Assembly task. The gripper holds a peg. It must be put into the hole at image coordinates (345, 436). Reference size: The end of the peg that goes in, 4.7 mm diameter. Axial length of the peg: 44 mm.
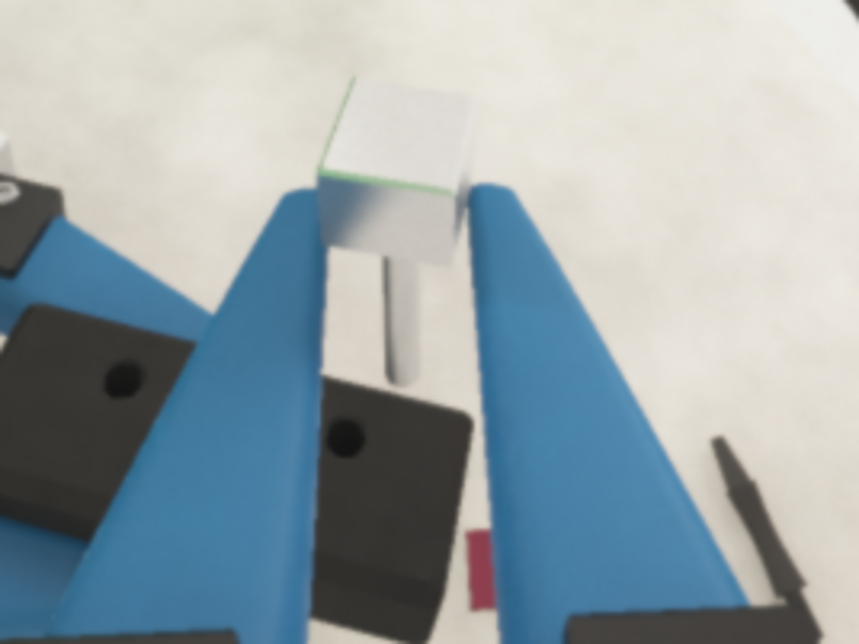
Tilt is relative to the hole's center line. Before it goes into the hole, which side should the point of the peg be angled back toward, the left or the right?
It should be angled back toward the left.
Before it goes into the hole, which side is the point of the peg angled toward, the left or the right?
It's angled toward the right.
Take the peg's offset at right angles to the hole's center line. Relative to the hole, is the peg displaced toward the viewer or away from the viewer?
Toward the viewer
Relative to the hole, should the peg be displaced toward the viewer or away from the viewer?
Away from the viewer
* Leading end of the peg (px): (402, 370)
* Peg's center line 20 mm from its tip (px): (402, 276)
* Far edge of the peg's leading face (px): (405, 354)
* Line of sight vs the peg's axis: 30°
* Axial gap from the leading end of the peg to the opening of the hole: 23.4 mm
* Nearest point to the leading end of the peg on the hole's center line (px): (358, 347)
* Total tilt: 6°
